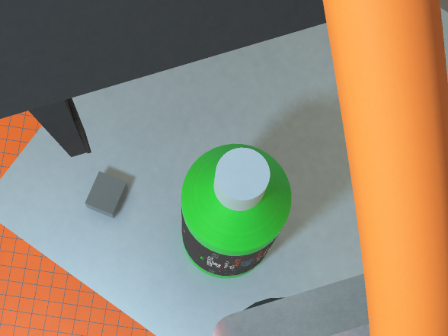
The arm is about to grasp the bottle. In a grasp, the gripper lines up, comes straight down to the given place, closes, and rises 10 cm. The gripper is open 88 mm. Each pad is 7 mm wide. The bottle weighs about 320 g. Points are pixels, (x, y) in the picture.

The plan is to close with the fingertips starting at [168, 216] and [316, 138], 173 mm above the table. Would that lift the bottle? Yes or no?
Yes
